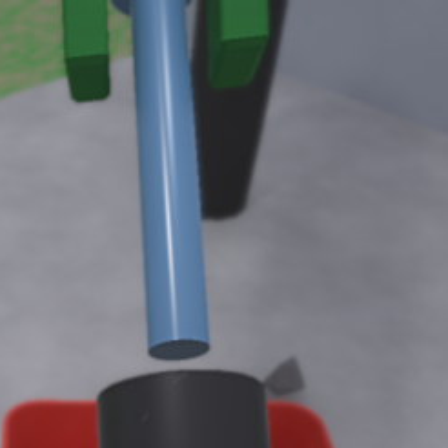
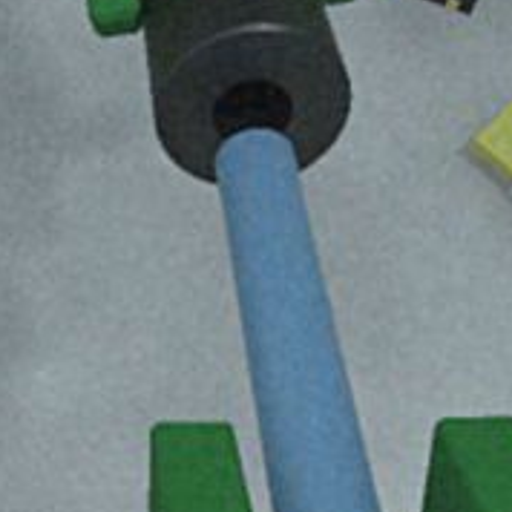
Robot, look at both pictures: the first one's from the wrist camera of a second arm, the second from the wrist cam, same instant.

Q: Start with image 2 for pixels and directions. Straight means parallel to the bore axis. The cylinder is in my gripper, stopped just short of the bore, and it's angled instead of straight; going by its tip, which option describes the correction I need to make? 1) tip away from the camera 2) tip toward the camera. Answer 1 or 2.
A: 1

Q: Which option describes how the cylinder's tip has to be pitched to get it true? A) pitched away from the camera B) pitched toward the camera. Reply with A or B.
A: A

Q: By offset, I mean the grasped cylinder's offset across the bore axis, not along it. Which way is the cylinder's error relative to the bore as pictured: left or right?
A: Left

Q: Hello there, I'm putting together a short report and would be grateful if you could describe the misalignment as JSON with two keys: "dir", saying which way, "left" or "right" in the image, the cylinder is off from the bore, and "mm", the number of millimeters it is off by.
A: {"dir": "left", "mm": 0.7}

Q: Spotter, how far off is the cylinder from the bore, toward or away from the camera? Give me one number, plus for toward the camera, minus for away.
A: -1.3 mm

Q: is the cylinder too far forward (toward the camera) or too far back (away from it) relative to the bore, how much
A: too far back, 1.3 mm
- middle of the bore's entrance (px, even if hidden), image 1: (178, 391)
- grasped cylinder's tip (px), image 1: (178, 350)
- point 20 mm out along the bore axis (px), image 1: (169, 221)
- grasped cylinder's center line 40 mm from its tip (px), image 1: (160, 47)
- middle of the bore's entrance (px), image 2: (252, 113)
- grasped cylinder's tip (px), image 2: (254, 160)
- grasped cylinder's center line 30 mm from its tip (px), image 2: (309, 432)
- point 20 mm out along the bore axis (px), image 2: (285, 260)
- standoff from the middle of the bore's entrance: 5.1 mm
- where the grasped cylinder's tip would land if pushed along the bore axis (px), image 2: (246, 126)
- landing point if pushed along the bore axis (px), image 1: (181, 395)

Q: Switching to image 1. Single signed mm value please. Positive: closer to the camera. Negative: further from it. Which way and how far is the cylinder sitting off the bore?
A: -1.5

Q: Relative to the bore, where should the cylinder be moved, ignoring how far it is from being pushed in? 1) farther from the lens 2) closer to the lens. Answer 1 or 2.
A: 2
